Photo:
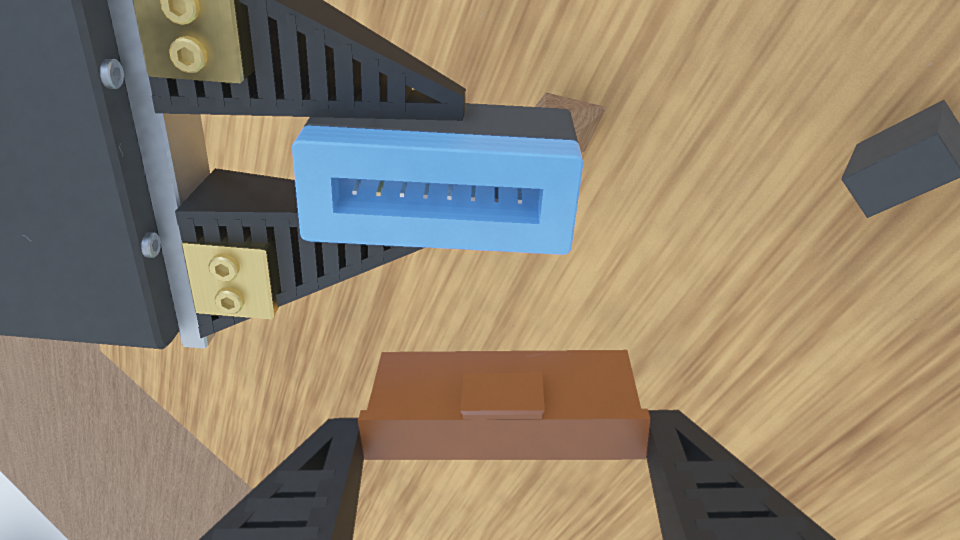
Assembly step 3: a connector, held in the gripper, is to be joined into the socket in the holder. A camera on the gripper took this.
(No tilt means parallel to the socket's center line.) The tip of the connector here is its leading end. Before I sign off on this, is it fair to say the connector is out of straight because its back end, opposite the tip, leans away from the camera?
No

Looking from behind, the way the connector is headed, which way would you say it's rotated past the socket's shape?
Counterclockwise.

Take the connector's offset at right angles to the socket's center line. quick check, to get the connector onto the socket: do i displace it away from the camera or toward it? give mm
toward the camera, 12.8 mm

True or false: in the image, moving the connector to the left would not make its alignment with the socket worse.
True

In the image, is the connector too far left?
No

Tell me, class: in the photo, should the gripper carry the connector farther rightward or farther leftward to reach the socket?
It should carry it farther leftward.
